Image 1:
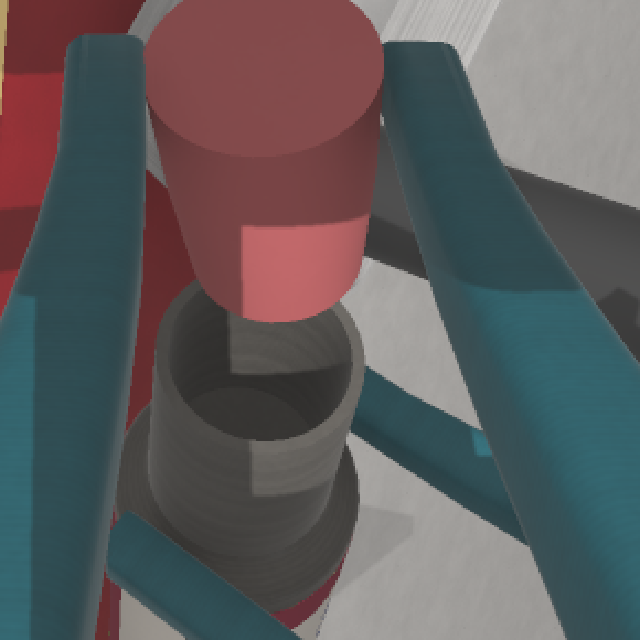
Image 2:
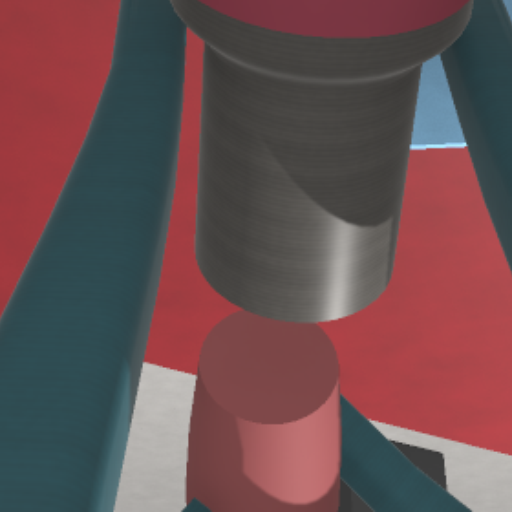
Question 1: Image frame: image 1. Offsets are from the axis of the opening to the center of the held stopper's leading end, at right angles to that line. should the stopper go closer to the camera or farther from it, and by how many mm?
closer to the camera, 2 mm
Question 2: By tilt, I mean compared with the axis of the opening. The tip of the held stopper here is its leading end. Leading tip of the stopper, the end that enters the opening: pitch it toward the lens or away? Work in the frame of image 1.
Away
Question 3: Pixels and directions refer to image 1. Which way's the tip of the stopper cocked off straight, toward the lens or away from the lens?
Toward
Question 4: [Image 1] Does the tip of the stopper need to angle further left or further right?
Further left
